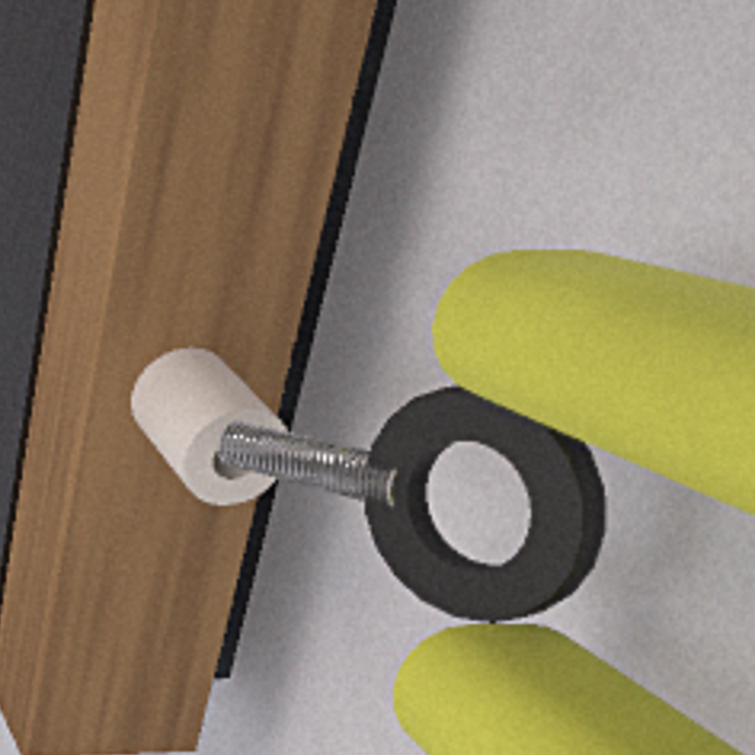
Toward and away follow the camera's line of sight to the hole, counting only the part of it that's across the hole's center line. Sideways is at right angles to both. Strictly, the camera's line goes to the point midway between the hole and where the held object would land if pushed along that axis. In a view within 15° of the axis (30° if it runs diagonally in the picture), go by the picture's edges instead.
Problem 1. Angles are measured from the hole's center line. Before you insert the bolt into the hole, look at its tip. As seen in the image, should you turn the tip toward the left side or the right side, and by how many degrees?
The right side, 27.2 degrees
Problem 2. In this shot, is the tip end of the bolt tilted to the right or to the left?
It's tilted to the left.
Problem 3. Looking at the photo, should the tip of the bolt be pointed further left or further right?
It should be pointed further right.
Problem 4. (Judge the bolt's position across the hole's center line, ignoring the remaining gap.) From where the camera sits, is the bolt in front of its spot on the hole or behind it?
in front
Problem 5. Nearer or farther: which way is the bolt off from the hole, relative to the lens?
Nearer
